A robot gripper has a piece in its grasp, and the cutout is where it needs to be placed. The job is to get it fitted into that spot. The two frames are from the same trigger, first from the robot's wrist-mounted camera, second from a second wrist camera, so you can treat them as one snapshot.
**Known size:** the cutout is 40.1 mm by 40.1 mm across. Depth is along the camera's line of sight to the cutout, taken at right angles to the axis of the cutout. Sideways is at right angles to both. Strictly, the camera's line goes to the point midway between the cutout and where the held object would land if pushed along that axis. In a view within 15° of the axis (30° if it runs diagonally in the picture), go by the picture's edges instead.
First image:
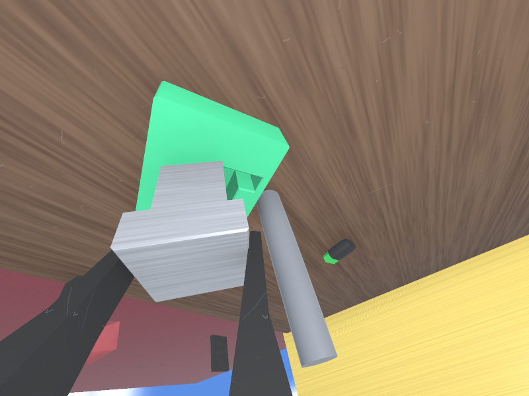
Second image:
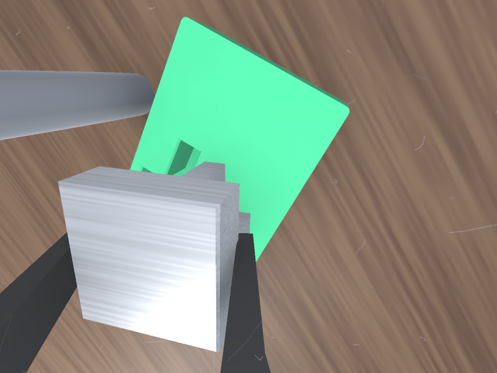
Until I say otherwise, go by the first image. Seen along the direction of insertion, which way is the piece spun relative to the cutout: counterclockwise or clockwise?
It's spun counterclockwise.
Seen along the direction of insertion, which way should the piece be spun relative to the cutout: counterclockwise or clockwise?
It should be spun clockwise.
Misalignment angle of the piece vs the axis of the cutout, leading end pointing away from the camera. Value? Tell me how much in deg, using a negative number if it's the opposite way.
0
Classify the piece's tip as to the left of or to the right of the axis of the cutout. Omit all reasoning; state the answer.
left
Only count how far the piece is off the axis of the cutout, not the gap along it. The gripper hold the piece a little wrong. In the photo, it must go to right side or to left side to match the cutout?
Right side
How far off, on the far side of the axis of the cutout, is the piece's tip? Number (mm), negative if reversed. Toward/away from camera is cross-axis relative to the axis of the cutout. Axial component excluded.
-7.3
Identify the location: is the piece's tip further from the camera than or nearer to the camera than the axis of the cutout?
nearer
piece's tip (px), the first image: (197, 186)
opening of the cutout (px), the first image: (229, 191)
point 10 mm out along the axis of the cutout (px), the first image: (230, 200)
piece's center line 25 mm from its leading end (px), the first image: (197, 210)
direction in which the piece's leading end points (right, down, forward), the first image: [-0.21, -0.68, 0.70]
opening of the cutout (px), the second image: (176, 177)
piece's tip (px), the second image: (215, 198)
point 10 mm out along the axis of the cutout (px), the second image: (167, 183)
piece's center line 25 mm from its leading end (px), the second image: (195, 217)
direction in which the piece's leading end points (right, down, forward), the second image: [0.24, -0.32, 0.92]
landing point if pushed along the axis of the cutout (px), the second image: (215, 198)
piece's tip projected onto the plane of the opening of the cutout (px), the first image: (197, 185)
